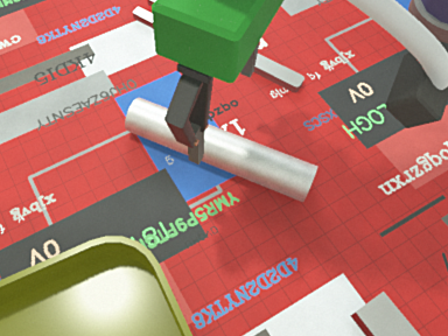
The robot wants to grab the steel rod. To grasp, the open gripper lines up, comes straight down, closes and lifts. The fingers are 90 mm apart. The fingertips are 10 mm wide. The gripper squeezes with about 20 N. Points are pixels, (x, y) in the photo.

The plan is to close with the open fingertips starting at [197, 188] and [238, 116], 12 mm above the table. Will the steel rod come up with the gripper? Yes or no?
Yes
